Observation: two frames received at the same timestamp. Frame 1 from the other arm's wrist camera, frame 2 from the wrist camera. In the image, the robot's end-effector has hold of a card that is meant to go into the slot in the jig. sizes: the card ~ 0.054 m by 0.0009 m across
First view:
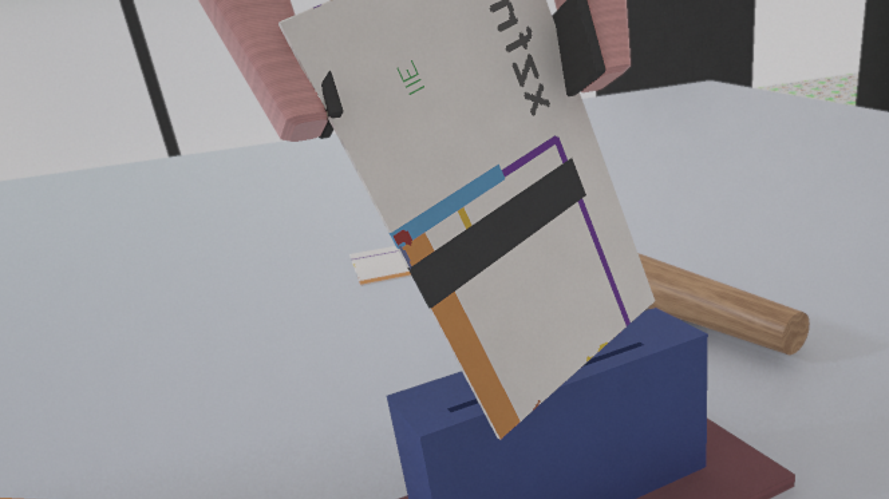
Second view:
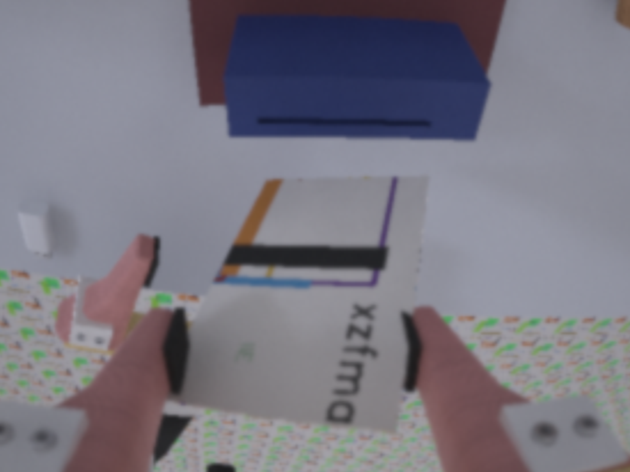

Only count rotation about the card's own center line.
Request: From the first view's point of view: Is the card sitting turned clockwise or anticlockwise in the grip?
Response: anticlockwise
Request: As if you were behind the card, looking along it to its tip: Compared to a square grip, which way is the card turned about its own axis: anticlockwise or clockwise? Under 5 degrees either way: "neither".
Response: anticlockwise
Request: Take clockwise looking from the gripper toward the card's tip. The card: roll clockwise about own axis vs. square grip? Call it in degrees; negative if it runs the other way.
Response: -13
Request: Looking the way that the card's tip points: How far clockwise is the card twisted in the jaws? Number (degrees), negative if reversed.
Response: -13
